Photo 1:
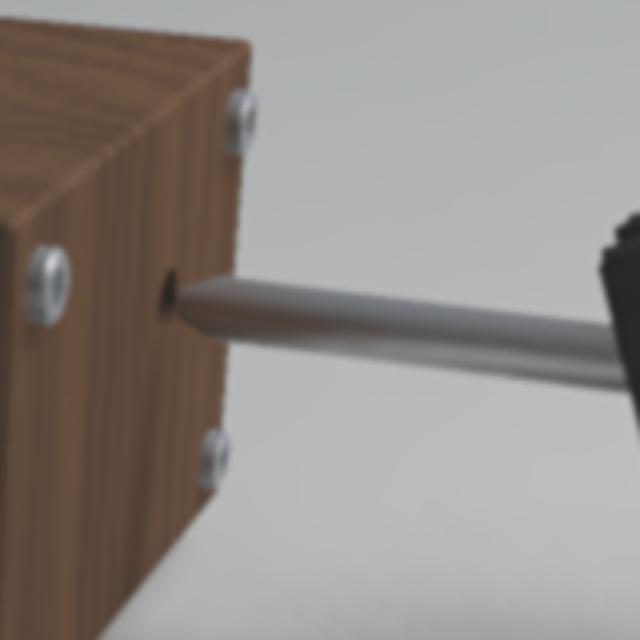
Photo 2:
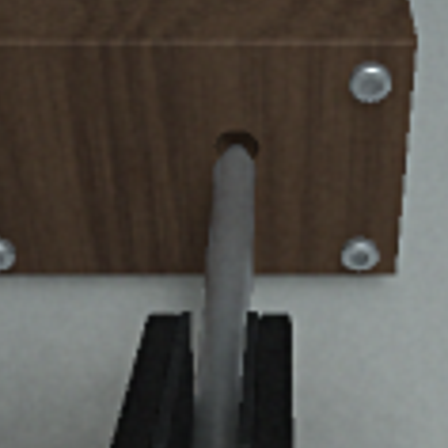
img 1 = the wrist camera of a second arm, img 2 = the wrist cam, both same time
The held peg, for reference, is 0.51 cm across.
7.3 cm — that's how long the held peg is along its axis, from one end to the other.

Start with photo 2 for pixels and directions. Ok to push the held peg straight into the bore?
Yes. It's lined up and straight, so guide it straight in.
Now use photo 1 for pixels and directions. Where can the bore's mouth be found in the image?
(167,303)
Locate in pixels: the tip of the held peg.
(182,303)
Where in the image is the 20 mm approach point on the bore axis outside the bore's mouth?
(414,334)
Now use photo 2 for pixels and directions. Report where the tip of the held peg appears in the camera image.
(236,152)
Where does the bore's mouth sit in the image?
(237,147)
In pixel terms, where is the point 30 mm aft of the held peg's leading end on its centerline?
(223,352)
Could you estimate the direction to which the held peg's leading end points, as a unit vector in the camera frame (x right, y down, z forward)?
[0.00, -0.53, 0.85]
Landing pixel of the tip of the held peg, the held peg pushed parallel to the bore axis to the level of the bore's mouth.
(236,146)
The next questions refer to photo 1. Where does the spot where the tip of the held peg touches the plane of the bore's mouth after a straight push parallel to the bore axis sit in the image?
(167,302)
